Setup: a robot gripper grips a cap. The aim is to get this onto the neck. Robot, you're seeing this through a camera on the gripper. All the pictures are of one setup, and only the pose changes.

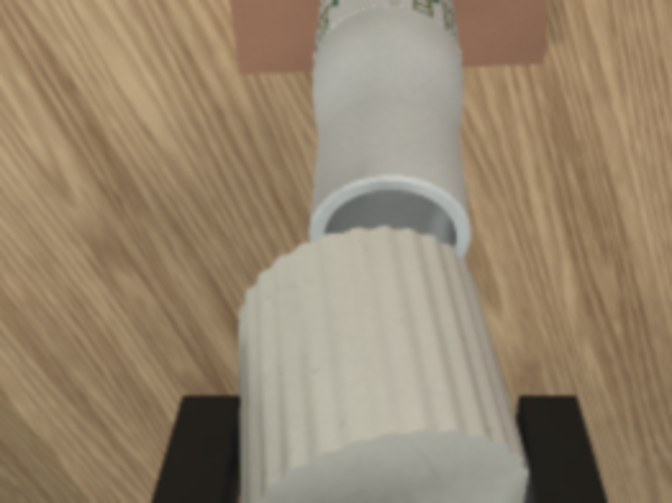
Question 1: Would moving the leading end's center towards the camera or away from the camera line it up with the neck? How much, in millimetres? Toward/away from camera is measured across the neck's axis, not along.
4.1 mm away
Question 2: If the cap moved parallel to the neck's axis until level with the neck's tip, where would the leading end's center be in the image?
(361, 218)

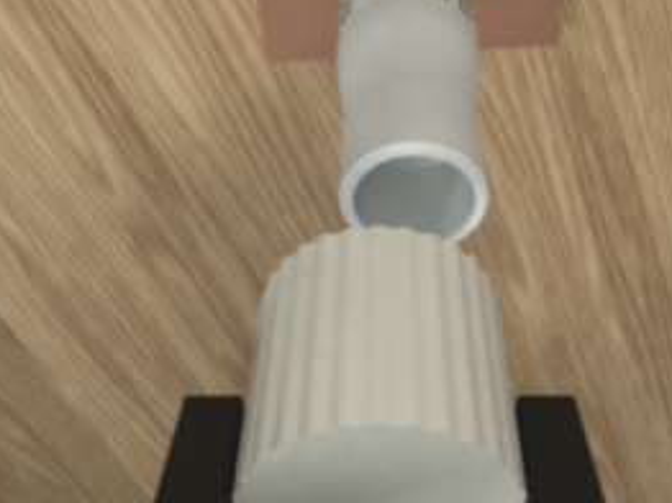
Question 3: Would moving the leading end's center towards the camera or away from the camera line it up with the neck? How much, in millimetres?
6.3 mm away
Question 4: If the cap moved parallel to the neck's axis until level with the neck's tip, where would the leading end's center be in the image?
(380, 172)

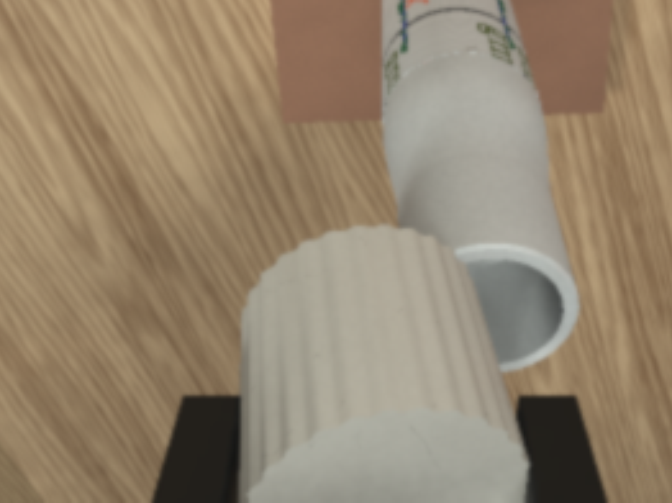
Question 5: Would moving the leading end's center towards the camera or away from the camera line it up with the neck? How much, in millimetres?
3.7 mm away
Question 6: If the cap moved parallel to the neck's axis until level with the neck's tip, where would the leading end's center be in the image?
(360, 300)

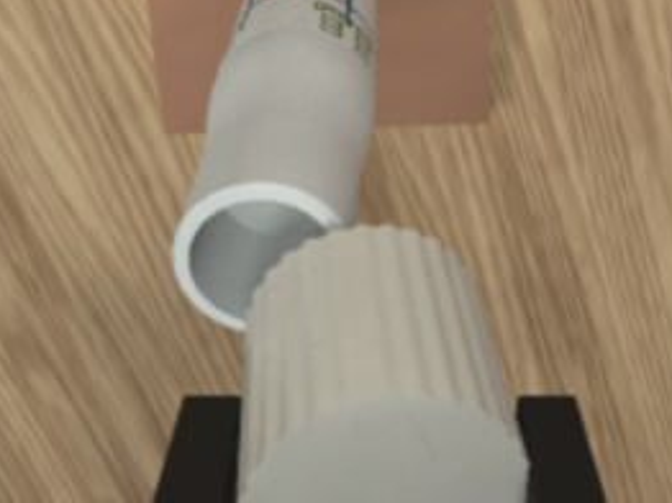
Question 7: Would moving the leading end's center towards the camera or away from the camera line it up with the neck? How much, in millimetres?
5.9 mm towards
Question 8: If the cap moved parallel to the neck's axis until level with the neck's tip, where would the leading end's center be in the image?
(364, 308)
